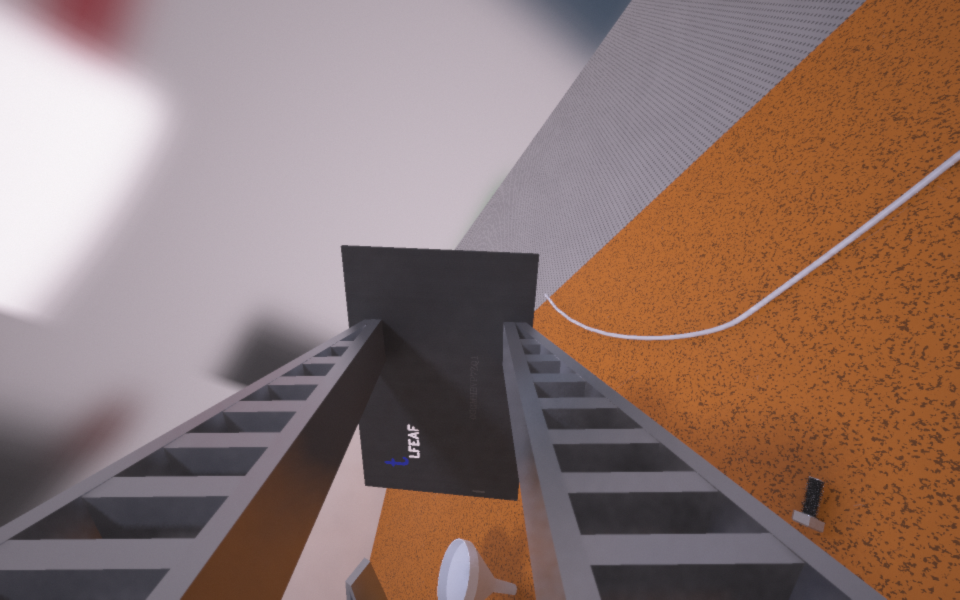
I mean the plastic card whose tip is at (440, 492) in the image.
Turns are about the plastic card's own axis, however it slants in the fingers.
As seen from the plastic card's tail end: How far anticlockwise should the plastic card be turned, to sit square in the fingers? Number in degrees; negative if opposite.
5

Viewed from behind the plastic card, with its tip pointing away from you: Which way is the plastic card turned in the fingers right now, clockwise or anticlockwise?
Clockwise
